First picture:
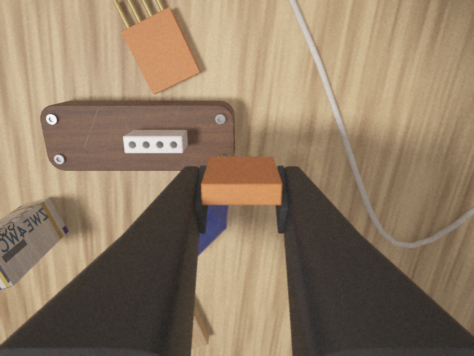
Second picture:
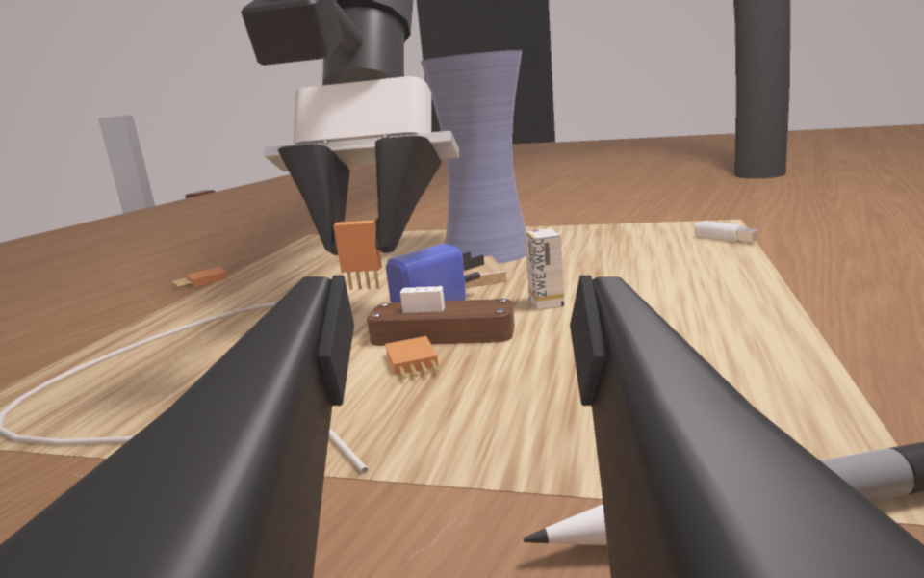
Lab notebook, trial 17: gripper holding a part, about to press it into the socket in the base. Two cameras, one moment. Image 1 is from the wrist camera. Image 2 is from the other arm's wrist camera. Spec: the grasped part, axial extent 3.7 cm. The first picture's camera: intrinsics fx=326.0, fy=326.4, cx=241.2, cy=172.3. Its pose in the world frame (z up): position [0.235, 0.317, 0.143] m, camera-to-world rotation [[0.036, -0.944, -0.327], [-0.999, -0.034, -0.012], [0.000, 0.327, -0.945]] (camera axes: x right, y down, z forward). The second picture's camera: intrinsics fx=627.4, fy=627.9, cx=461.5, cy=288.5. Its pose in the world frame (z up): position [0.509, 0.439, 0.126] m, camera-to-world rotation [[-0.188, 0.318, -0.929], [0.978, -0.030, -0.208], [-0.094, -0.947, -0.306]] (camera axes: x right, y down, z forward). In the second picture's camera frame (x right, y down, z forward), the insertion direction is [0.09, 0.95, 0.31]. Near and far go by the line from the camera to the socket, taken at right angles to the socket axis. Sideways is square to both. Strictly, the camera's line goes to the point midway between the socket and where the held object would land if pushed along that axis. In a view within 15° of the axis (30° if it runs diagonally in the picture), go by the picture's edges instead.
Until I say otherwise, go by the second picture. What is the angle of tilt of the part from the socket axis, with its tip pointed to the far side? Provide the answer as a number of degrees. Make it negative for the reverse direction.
0.0
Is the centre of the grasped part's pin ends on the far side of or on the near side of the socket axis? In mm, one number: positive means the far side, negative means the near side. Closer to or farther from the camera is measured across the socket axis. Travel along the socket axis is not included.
13.6
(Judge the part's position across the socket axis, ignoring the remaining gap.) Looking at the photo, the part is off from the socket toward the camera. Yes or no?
No
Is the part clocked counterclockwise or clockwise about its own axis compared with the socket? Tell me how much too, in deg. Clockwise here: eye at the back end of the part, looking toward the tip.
0.0°
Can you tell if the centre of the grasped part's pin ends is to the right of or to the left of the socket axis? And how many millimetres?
30.1 mm left
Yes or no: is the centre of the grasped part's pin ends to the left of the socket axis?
yes
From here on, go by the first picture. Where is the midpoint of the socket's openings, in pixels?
[152, 144]
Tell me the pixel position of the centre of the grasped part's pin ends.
[241, 156]
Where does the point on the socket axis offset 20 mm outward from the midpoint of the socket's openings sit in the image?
[136, 160]
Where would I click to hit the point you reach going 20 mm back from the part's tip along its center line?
[241, 173]
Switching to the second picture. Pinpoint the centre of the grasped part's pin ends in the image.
[364, 289]
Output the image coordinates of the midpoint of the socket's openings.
[421, 289]
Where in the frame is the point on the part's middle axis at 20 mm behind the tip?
[359, 253]
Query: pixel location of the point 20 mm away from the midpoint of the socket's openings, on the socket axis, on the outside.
[416, 252]
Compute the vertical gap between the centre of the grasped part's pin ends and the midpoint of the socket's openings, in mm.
0.1
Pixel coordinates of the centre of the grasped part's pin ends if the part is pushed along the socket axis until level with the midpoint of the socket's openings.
[364, 289]
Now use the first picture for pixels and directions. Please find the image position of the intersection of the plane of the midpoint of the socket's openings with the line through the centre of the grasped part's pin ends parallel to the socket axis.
[241, 155]
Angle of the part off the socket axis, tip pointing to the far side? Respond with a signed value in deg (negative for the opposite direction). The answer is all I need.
0.0
